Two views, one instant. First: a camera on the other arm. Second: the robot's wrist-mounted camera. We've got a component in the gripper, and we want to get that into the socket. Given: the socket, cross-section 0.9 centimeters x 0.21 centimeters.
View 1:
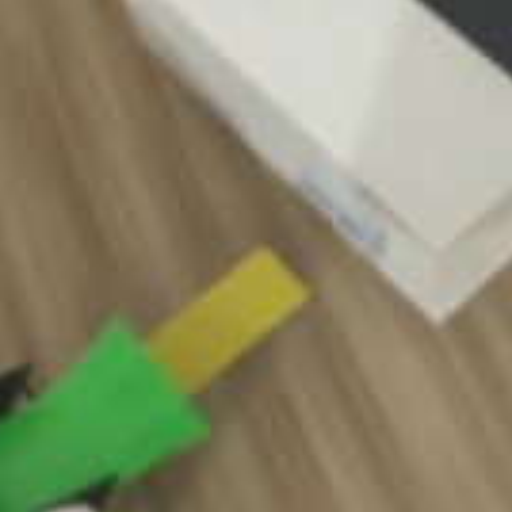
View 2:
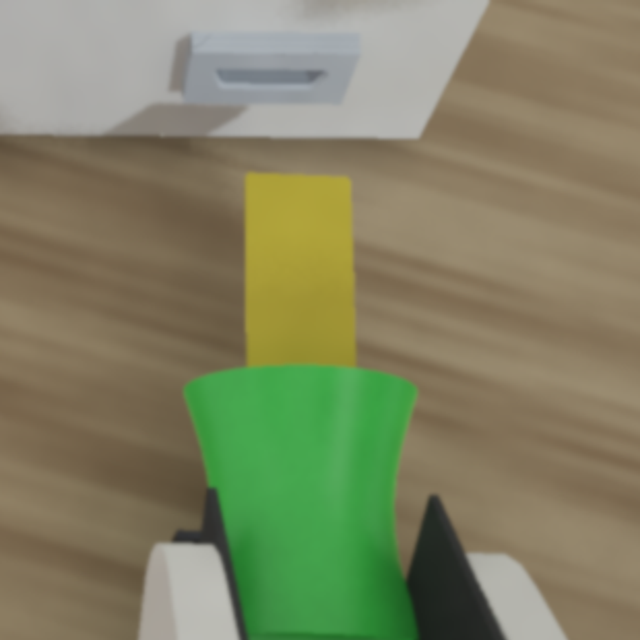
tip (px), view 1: (287, 272)
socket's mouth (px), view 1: (336, 215)
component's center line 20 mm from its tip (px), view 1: (151, 384)
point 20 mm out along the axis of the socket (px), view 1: (208, 320)
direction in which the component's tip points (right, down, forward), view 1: [0.72, -0.59, 0.35]
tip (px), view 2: (295, 180)
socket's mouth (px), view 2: (268, 79)
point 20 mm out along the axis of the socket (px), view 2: (277, 300)
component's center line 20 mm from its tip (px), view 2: (300, 412)
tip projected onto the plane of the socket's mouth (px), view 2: (291, 77)
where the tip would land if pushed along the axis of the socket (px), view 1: (346, 223)
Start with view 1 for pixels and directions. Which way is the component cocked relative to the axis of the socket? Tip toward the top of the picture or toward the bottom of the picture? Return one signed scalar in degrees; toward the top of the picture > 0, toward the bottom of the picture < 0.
-1
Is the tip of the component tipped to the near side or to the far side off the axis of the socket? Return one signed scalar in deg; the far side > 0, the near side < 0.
-1
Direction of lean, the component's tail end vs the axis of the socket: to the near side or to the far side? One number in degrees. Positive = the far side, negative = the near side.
1
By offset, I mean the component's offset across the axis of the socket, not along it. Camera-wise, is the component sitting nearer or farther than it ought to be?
nearer
